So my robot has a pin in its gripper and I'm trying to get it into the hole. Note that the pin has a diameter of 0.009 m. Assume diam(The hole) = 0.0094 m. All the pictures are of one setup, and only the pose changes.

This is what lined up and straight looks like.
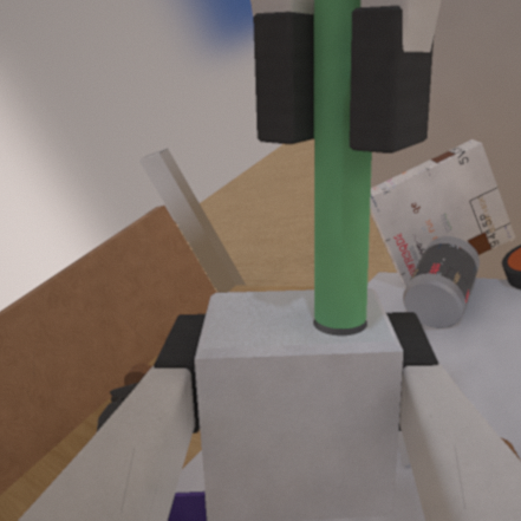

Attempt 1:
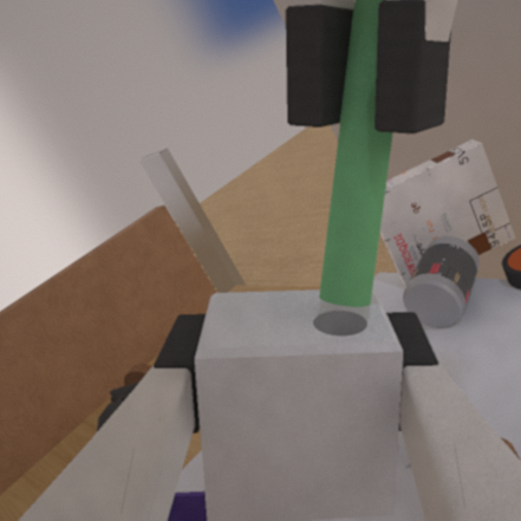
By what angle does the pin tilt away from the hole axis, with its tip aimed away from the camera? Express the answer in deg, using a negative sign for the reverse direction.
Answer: -12
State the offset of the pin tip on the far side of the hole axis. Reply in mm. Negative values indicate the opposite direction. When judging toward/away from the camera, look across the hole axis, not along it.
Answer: 1.5
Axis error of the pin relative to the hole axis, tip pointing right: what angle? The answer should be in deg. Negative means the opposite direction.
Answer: -6
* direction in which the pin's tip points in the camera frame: [-0.12, 0.99, 0.10]
